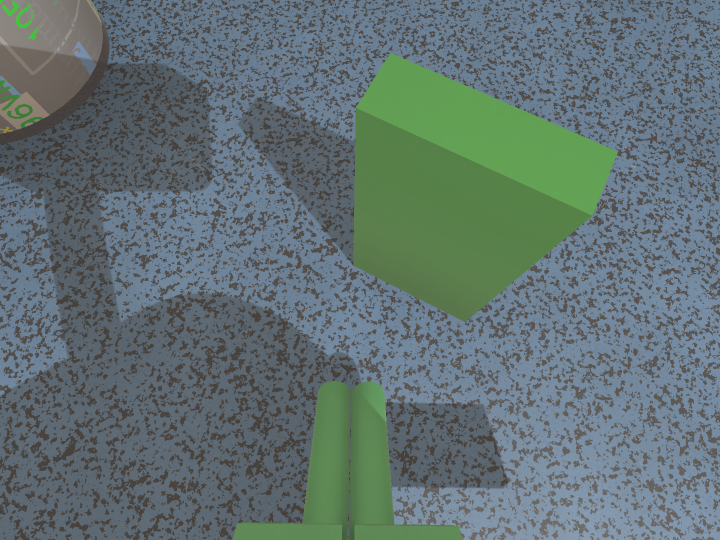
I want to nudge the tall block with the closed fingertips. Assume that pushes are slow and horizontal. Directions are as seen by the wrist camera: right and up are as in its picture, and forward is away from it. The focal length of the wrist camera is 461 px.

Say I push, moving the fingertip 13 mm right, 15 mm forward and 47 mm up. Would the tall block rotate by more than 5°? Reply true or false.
true

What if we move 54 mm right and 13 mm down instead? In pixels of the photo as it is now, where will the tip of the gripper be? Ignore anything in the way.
(550, 447)

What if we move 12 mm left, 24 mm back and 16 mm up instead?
(292, 360)
